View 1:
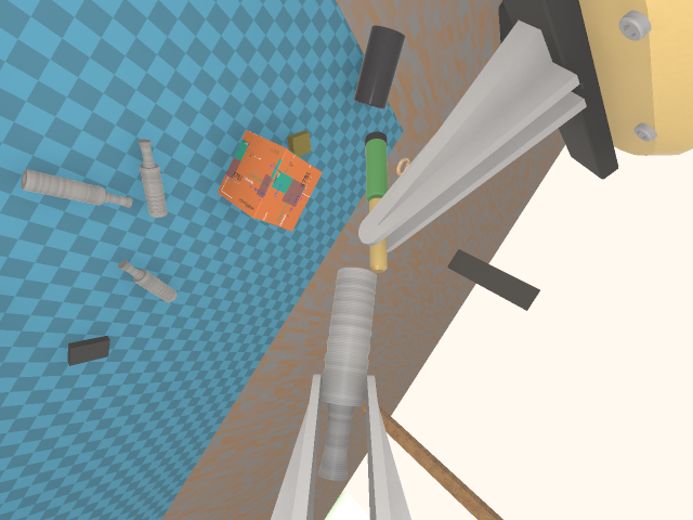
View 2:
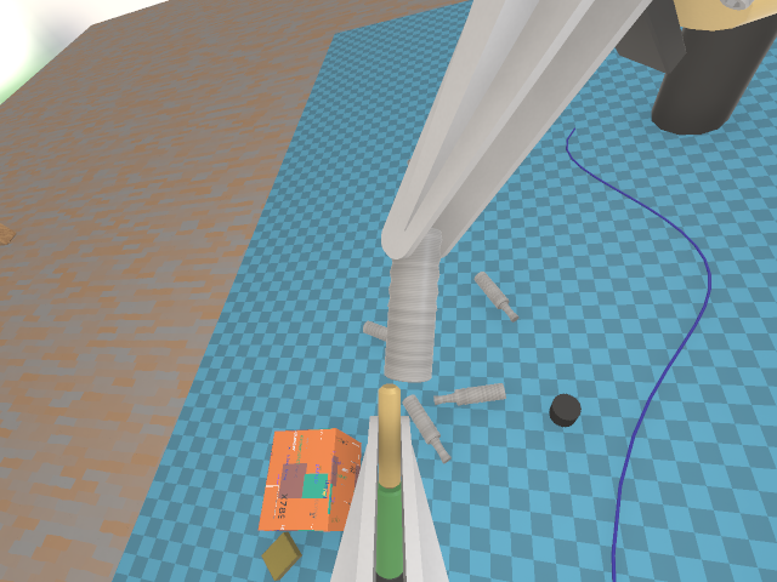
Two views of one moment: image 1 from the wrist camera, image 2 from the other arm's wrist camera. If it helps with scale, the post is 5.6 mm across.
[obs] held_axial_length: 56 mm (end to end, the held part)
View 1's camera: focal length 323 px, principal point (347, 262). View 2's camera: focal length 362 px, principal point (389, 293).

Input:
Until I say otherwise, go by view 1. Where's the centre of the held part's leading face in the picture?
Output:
(357, 273)
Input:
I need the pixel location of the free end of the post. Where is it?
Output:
(378, 271)
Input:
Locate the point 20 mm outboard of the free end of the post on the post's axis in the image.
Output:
(379, 335)
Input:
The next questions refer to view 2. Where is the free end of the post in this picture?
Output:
(389, 386)
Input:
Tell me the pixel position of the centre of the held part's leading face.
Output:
(407, 376)
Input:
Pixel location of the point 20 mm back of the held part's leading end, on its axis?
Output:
(412, 300)
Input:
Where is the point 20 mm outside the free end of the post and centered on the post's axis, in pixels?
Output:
(389, 306)
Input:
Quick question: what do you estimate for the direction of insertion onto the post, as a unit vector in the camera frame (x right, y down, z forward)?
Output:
[0.00, 0.99, 0.11]
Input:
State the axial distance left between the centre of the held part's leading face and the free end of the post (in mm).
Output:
1
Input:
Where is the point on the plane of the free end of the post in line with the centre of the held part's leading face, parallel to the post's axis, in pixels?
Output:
(407, 379)
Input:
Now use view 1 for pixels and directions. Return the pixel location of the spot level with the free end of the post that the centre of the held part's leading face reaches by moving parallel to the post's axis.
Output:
(357, 270)
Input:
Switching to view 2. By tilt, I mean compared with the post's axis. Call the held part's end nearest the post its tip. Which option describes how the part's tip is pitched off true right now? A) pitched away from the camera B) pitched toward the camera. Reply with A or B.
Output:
B
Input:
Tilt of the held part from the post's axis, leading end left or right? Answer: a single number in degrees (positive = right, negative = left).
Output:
-4
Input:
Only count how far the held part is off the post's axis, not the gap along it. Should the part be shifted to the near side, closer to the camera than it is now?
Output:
Yes
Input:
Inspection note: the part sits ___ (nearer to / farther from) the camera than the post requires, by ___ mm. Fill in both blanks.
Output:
Farther from, 5 mm
